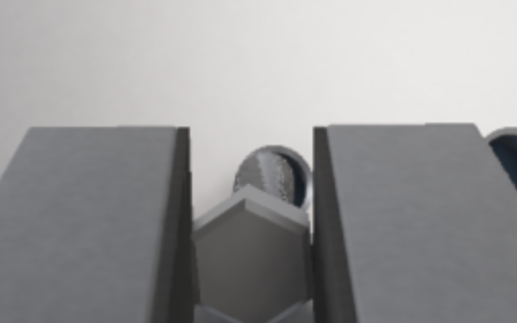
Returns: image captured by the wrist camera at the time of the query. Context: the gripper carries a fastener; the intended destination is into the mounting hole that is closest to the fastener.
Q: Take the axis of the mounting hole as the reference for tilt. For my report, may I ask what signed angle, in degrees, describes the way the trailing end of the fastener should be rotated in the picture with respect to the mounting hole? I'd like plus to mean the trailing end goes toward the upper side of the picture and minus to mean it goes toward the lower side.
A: +20°
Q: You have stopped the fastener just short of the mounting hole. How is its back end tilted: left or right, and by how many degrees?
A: Left, 3°
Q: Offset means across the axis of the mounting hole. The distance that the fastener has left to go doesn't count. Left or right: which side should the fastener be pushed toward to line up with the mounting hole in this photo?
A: right
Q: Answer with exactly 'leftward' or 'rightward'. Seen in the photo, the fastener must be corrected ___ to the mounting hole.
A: rightward
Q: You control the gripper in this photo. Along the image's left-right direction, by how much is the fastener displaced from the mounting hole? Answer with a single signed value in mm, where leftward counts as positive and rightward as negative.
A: +1 mm
